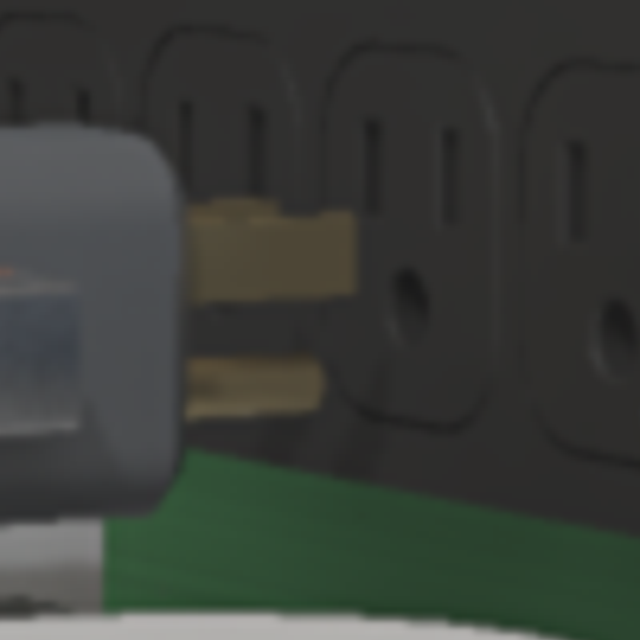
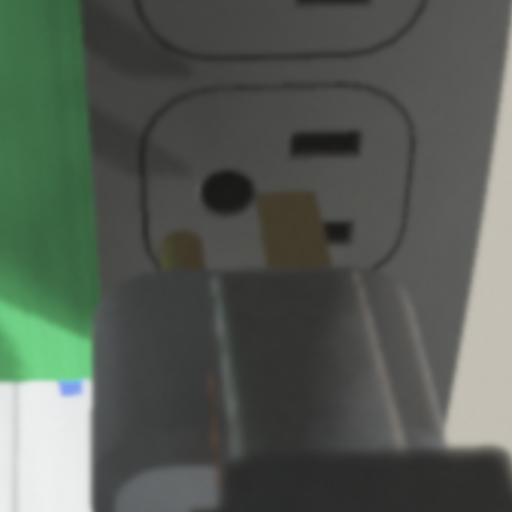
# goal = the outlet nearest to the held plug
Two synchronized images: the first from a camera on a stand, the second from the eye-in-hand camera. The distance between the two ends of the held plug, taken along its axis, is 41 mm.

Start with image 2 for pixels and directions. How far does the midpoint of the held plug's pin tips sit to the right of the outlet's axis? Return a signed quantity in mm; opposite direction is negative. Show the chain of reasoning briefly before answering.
Tip at [235, 243], outlet at [277, 191]
Gap along the axis ≈ 8.9 mm
Pushed straight in, it lands at [229, 194]
Its miss has a component of 47.8 px to the left
Scale that way ≈ 8.72 px/mm
Offset = 47.8 / 8.72 = 5.5 mm
=> -5.5
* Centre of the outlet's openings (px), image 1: [407, 237]
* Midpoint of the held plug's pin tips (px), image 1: [314, 309]
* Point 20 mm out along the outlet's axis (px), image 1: [192, 248]
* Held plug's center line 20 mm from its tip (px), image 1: [96, 321]
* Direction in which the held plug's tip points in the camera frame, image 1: [0.88, -0.08, 0.46]
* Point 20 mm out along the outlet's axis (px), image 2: [296, 307]
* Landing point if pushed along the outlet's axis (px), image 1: [408, 304]
